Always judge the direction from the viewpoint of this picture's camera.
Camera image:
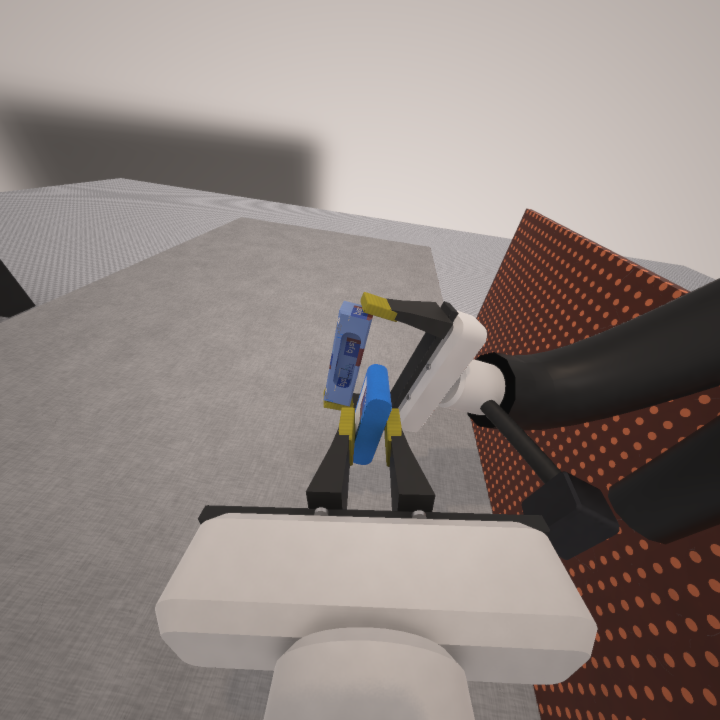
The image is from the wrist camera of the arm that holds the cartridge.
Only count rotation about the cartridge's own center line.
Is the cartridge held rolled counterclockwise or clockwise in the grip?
Clockwise
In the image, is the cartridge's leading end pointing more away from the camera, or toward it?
Away
